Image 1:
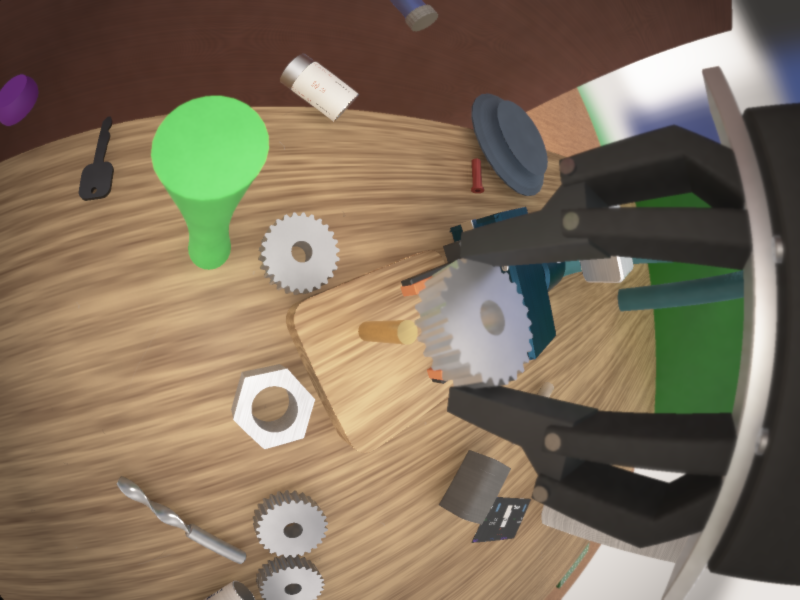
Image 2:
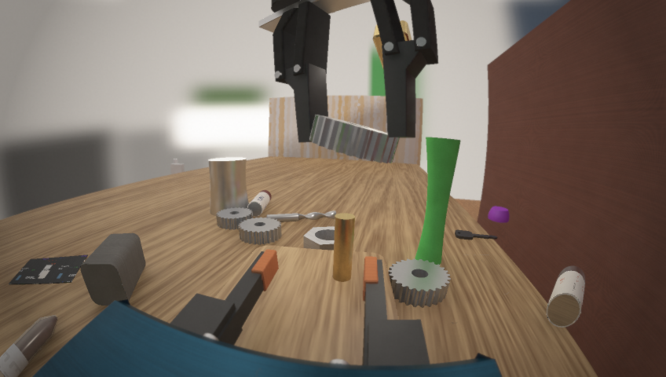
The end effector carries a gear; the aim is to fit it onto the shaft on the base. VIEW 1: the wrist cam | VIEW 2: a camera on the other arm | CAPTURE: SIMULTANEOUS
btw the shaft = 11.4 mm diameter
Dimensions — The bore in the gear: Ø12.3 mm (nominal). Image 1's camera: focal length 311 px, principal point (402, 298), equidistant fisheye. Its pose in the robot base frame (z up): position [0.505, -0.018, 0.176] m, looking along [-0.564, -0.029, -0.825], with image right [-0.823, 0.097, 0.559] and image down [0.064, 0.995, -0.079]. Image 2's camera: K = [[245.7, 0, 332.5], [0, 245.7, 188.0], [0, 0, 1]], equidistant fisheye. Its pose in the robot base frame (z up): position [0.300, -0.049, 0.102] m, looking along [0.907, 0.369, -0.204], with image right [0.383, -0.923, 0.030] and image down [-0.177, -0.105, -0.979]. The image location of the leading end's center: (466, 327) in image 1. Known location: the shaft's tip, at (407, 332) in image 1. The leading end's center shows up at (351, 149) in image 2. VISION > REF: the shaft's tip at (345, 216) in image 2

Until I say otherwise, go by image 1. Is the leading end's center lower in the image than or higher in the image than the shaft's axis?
higher
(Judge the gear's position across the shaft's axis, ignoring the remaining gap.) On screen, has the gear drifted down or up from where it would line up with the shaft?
Up
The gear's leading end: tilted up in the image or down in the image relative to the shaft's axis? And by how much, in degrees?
down, 13.8 degrees
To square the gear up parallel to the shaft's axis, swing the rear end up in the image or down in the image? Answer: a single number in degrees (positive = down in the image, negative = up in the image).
13.8
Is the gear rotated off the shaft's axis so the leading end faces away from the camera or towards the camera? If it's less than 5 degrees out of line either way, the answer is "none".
none
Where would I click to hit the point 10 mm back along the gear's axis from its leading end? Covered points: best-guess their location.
(485, 320)
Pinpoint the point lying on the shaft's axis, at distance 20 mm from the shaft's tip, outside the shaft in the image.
(436, 332)
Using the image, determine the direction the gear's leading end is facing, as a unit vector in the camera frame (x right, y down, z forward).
[-0.53, 0.32, 0.79]
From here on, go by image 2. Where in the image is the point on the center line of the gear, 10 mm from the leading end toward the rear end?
(356, 131)
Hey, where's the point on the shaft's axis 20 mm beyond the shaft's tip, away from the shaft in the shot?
(346, 180)
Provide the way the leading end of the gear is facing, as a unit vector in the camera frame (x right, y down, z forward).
[-0.25, 0.92, 0.29]
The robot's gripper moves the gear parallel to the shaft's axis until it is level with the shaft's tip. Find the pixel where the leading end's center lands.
(348, 216)
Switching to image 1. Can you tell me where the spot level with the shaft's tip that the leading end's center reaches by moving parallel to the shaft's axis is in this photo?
(407, 328)
